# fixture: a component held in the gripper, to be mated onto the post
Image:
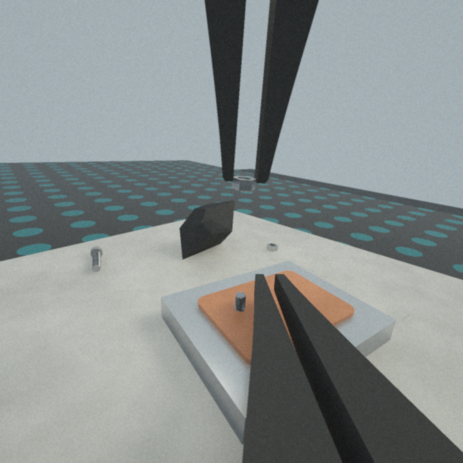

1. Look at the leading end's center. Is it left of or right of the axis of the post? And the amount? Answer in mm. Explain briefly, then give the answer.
Leading end at [243, 189], post at [240, 294]
Gap along the axis ≈ 58.1 mm
Pushed straight on, it lands at [235, 297]
Its miss has a component of 5.4 px left
Scale that way ≈ 1.86 px/mm
Offset = 5.4 / 1.86 = 2.9 mm
Answer: 2.9 mm left

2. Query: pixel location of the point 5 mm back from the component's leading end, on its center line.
[244, 178]

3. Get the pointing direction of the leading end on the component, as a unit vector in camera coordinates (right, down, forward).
[-0.09, 0.93, 0.35]

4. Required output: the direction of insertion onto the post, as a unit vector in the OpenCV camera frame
[-0.06, 0.94, 0.34]
